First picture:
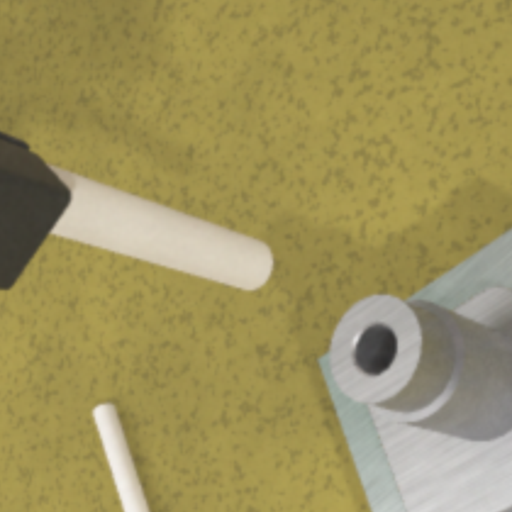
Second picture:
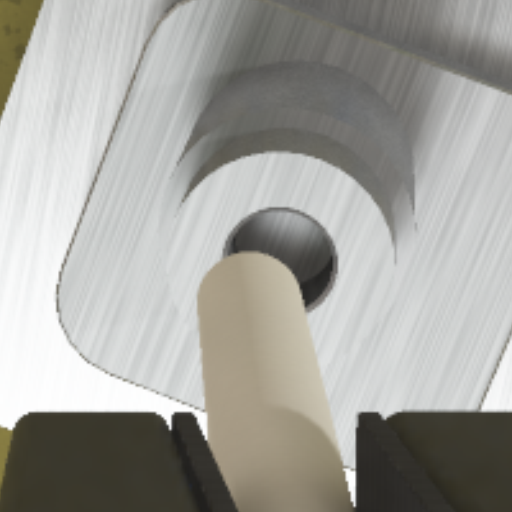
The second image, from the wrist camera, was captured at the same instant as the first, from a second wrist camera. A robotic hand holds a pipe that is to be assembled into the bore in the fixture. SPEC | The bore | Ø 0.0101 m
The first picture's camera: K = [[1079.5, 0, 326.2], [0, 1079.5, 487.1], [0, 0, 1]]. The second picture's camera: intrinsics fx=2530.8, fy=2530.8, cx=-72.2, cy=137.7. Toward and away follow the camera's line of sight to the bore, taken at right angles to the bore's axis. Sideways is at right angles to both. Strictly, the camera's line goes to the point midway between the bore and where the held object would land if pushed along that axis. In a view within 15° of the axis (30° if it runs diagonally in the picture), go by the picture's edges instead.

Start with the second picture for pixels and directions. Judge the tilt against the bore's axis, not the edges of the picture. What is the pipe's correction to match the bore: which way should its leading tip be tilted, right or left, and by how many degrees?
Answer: Right, 6 degrees

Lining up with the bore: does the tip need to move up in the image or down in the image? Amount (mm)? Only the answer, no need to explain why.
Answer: 6.8 mm down

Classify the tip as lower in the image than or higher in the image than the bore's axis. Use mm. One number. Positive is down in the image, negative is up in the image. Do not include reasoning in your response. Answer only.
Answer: -6.8

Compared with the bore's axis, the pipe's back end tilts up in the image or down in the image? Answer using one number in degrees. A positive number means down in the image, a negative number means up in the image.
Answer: 0

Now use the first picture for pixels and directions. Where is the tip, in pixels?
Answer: (252, 265)

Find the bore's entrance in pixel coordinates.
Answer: (374, 348)

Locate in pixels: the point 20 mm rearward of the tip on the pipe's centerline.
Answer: (171, 238)

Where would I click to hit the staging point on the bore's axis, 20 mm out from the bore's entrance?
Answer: (313, 327)

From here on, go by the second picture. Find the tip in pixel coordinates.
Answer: (249, 302)

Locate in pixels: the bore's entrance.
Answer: (279, 263)

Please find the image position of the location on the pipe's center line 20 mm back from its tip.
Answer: (260, 371)

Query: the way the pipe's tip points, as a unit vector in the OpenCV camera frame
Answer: [0.08, -0.18, 0.98]

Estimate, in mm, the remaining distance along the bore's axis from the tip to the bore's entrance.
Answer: 43.1 mm

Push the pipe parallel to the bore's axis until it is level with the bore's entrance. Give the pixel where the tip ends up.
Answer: (275, 194)

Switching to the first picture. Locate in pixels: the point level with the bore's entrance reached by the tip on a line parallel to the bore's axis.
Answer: (393, 321)
